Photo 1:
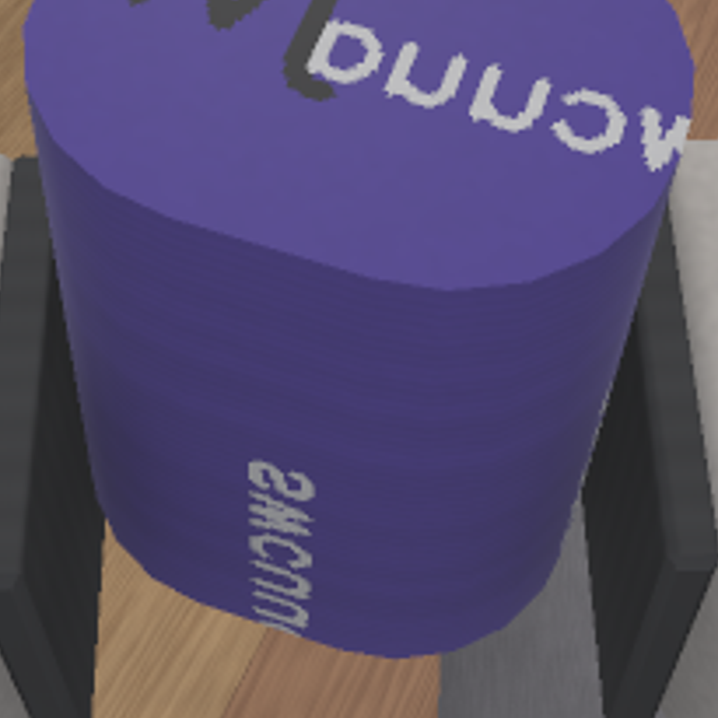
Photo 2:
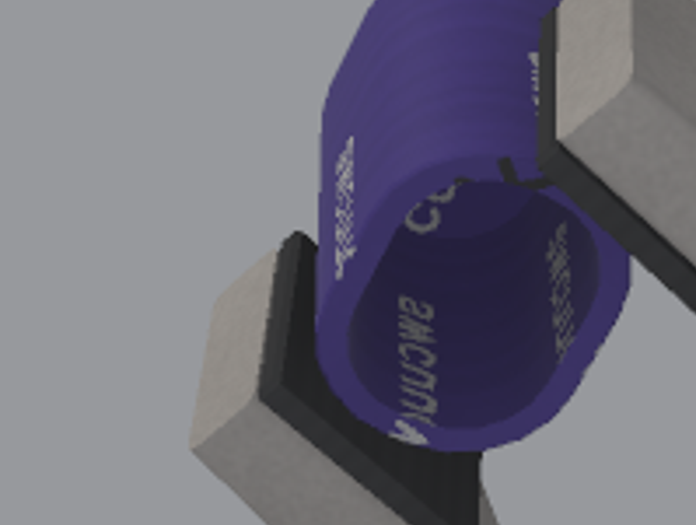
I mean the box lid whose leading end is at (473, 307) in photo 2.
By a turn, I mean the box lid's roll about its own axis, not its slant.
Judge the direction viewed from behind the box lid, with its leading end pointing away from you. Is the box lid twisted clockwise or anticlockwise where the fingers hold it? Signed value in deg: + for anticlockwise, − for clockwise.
-19.9
